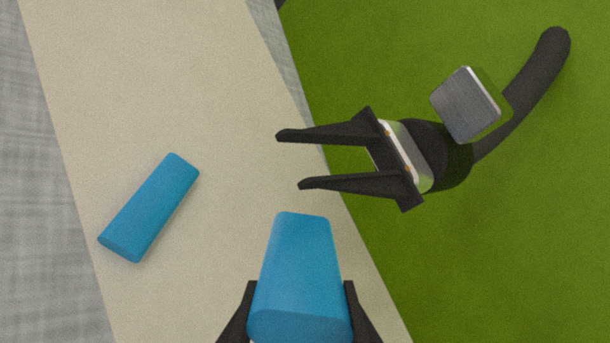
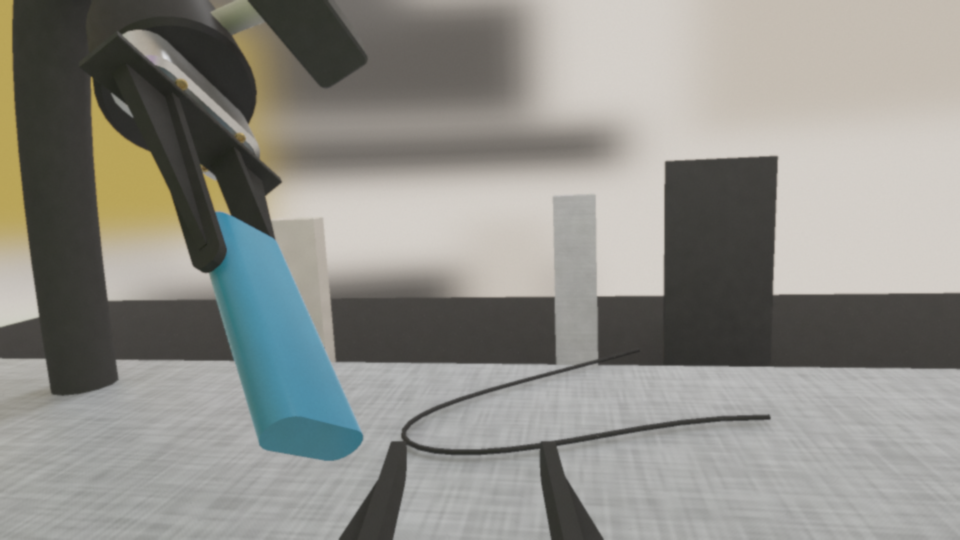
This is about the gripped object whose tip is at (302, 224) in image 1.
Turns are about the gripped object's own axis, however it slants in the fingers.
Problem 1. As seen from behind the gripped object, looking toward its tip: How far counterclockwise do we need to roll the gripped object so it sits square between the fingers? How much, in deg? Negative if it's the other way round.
9
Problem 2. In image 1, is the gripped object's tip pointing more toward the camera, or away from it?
away
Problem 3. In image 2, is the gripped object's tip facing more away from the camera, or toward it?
toward
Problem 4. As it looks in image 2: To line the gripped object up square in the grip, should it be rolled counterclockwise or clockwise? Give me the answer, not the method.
clockwise
